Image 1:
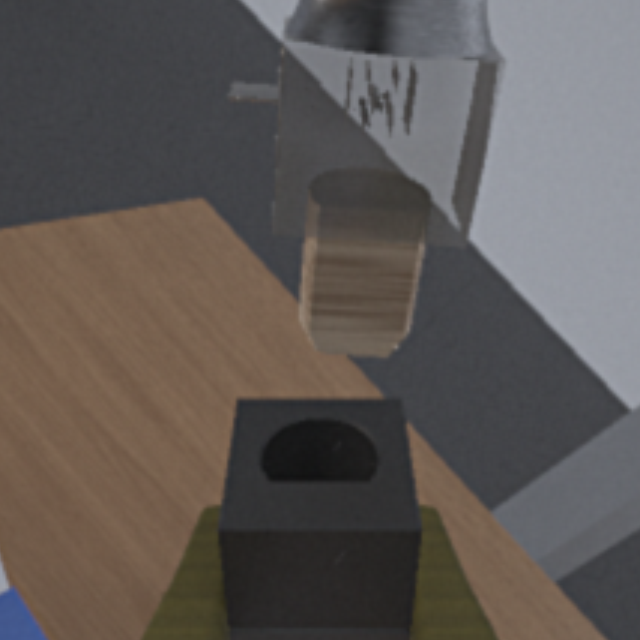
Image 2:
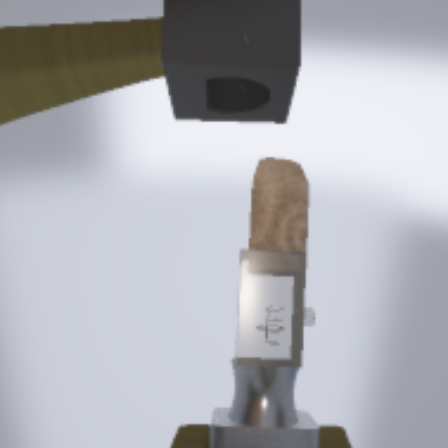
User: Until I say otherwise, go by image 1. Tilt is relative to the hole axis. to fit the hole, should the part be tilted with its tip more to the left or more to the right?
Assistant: right

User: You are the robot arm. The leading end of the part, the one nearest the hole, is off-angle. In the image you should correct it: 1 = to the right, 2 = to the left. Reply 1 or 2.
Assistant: 1

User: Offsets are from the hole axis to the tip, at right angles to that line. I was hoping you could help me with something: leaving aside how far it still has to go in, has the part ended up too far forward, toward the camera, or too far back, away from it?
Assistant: back

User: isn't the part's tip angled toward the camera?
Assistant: no

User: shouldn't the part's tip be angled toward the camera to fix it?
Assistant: yes

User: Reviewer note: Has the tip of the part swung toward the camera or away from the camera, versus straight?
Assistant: The tip has swung 2° away from the camera.

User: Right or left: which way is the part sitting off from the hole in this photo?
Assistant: right
